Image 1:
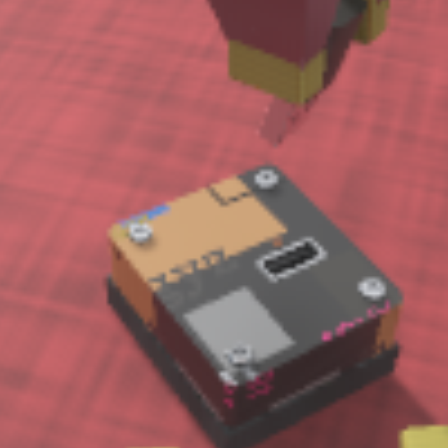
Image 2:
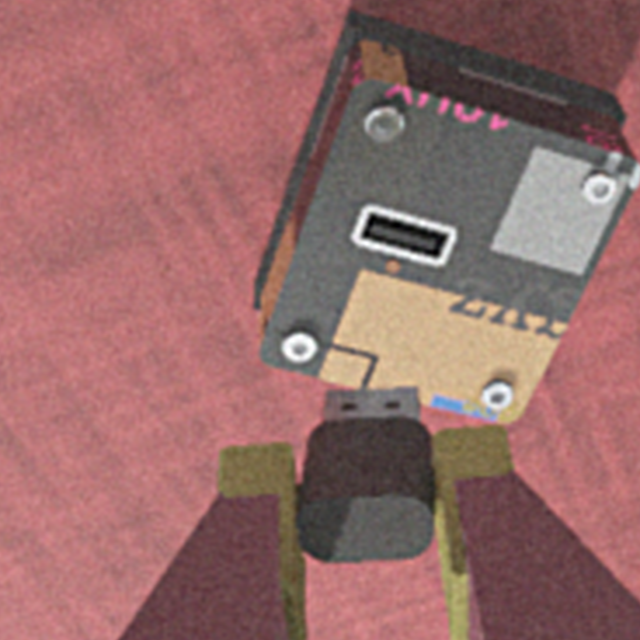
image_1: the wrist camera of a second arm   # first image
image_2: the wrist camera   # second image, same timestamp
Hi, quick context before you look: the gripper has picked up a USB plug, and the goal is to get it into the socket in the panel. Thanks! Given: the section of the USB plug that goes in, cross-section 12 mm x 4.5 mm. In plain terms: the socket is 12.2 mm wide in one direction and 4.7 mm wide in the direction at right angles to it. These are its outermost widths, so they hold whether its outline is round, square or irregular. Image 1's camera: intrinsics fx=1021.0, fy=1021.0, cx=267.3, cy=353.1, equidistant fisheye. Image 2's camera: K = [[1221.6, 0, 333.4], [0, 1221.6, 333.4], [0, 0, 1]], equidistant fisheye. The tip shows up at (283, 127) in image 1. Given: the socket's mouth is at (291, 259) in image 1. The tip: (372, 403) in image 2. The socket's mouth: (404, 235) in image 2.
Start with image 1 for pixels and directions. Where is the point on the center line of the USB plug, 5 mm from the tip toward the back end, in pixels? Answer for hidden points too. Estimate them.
(290, 109)

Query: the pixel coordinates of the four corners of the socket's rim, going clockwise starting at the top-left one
(260, 262), (308, 241), (322, 255), (273, 277)

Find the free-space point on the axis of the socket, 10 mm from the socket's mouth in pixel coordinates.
(295, 224)

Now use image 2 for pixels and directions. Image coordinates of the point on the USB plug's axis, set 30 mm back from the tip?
(365, 524)

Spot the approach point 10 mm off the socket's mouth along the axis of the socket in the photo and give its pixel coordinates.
(410, 273)

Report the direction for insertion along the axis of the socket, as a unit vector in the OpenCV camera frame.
[-0.03, -0.57, 0.82]

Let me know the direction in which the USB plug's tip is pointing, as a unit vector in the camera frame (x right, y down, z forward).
[0.06, -0.37, 0.93]

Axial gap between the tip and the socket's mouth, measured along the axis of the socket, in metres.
0.026 m

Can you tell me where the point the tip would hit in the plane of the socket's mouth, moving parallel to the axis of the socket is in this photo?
(363, 290)

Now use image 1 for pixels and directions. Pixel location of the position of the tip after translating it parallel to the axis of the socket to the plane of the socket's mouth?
(273, 224)

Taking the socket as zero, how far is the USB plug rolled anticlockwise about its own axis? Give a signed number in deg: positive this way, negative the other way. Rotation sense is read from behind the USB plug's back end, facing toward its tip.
22

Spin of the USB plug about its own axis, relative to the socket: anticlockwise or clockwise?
anticlockwise

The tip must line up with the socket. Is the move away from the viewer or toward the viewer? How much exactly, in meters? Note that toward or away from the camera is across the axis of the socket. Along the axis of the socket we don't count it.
toward, 0.010 m

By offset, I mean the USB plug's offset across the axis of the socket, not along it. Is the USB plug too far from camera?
Yes

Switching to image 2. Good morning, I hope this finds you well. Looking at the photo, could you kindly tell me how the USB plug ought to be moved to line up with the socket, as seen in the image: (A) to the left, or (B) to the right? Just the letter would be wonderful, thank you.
B

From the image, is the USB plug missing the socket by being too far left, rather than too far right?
Yes
